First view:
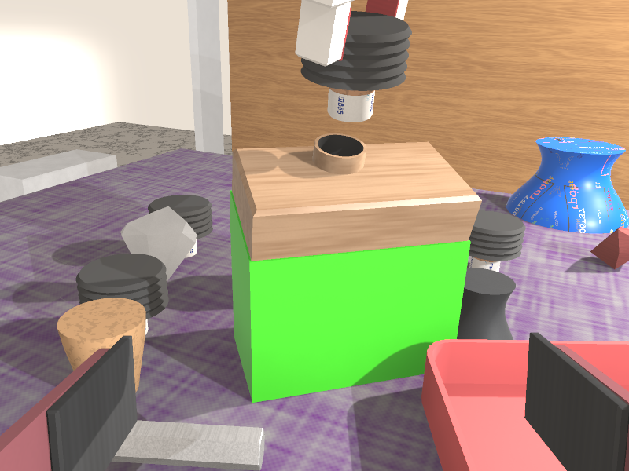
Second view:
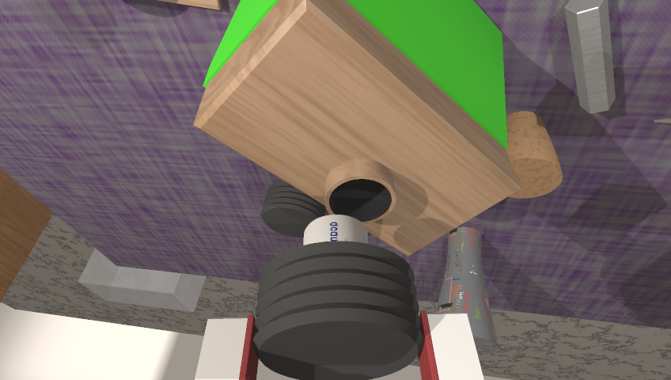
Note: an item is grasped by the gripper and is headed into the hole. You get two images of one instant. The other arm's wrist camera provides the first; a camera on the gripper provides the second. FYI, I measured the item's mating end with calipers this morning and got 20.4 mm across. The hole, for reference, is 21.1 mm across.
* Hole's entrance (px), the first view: (340, 145)
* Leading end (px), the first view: (349, 113)
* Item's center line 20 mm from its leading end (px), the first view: (353, 69)
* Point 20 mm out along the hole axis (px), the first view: (346, 103)
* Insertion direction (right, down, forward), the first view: [-0.10, 0.80, 0.59]
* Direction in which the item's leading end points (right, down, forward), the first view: [-0.04, 0.82, 0.57]
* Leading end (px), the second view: (335, 232)
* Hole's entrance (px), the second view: (360, 201)
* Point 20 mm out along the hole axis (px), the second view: (363, 249)
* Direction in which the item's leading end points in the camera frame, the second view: [-0.02, -0.75, 0.66]
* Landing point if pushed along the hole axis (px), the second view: (335, 205)
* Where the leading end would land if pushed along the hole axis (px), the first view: (346, 137)

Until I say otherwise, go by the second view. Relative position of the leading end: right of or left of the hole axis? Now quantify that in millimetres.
8.5 mm left

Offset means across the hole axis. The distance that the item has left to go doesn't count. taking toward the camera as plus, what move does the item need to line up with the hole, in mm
+1.3 mm

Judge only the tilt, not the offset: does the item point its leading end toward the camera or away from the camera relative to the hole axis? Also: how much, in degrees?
4 degrees toward

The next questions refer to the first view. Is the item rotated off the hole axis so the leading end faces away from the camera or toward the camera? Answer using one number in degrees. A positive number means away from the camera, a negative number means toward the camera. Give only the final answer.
-2

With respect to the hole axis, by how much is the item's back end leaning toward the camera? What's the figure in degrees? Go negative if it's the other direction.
-2
